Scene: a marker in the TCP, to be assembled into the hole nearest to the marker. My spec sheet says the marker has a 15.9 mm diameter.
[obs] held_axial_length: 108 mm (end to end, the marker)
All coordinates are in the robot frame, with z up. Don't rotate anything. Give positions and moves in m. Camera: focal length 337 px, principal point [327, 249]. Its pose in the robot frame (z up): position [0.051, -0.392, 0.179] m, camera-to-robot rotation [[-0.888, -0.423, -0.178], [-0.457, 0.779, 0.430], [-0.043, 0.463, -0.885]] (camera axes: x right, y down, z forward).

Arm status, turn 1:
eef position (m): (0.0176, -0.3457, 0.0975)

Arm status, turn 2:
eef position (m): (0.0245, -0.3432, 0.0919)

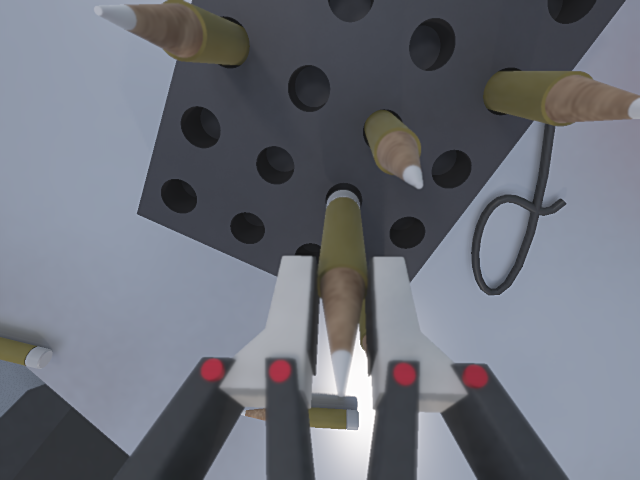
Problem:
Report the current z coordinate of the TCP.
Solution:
0.0919 m
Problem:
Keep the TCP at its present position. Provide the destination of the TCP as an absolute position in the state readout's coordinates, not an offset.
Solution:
(0.0245, -0.3432, 0.0919)
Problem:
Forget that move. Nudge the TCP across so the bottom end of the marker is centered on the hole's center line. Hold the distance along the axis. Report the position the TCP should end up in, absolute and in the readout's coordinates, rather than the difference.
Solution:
(0.0238, -0.3427, 0.0919)
